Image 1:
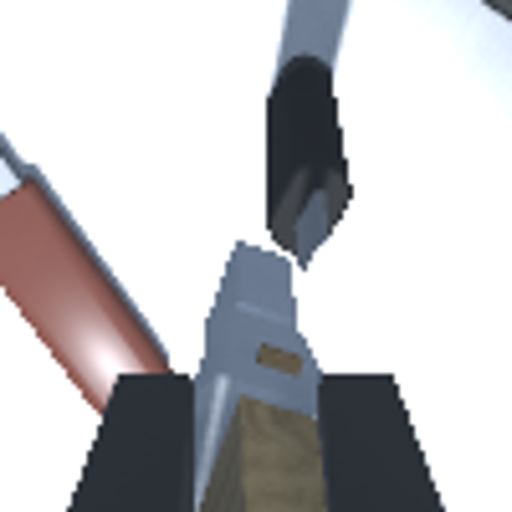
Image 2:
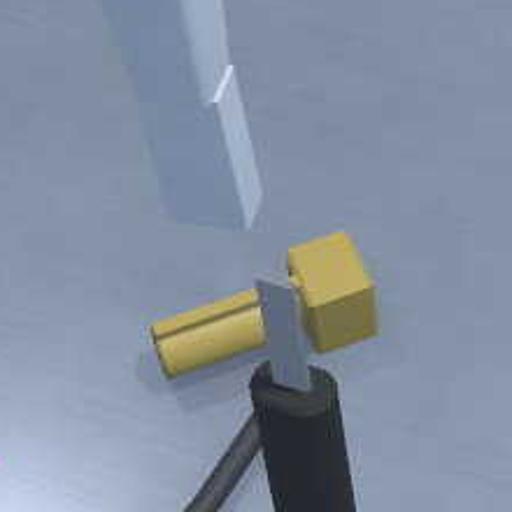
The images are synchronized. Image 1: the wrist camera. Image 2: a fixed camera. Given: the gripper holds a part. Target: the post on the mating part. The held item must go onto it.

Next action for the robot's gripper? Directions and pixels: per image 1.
Turn the part 9° clockwise, as seen from its rear end. Shift the part 7.9 mm right and 5.4 mm away from the camera. Then guide it straight on.
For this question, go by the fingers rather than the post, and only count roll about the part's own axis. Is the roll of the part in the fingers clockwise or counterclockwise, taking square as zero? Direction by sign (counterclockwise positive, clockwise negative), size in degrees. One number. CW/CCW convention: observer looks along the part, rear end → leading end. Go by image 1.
-20
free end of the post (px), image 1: [315, 266]
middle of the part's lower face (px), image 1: [246, 294]
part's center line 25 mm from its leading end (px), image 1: [250, 366]
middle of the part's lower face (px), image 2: [216, 208]
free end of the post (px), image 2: [274, 280]
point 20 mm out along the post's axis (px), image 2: [257, 187]
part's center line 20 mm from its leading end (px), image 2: [189, 101]
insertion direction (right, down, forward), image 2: [0.06, 0.74, 0.67]
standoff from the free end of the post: 26.1 mm
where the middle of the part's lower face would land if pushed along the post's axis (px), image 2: [240, 331]
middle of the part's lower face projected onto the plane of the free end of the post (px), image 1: [247, 226]
